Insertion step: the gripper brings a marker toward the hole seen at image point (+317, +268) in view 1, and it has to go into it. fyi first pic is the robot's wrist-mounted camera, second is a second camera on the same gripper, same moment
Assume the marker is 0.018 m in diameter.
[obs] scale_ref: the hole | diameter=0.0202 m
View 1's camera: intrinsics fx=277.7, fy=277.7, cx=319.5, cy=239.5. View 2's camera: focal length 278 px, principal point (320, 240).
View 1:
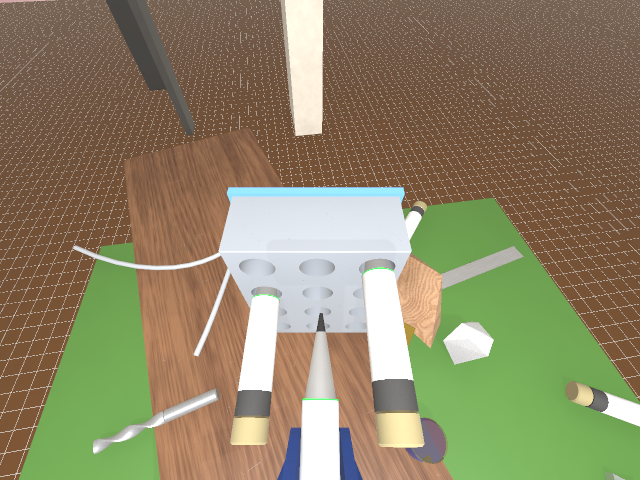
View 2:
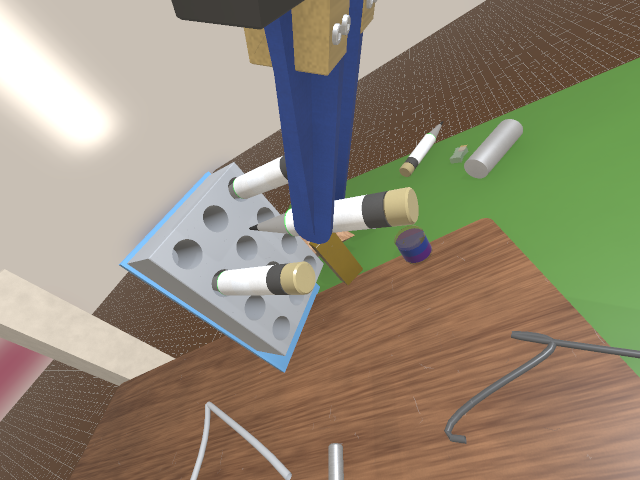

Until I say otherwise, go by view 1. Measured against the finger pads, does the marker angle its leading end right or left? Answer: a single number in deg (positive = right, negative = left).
1
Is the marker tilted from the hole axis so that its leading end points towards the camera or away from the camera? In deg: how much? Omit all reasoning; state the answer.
Towards, 5°
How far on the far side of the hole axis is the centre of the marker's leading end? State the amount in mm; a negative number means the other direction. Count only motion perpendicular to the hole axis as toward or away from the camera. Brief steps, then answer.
View 1: leading end at (321, 313), hole at (317, 268)
View 2: leading end at (250, 228), hole at (216, 218)
Let g be the gap along the axis, d the offset away from view 1's camera, and s the offset to the right in view 1
s ≈ 2.3 mm
In view 1 it looks 25.8 mm out along the axis: 0.87 g + 0.49 d = 25.8
In view 2 it looks 14.4 mm across the axis (down is positive): 0.88 d - 0.47 s = 14.4
Solving: g = 19.7 mm, d = 17.6 mm
Answer: 17.6
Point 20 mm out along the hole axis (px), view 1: (316, 301)
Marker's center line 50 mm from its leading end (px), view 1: (320, 416)
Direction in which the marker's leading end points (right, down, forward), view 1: [0.01, -0.86, 0.51]
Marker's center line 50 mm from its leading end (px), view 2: (303, 221)
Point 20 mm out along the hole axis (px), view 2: (231, 213)
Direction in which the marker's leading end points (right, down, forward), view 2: [-0.81, 0.07, 0.59]
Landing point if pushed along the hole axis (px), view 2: (234, 232)
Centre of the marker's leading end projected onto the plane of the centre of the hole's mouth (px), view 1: (321, 282)
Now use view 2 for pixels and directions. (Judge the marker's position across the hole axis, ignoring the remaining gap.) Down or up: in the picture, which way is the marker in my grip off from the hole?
down
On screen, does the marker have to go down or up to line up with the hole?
Up
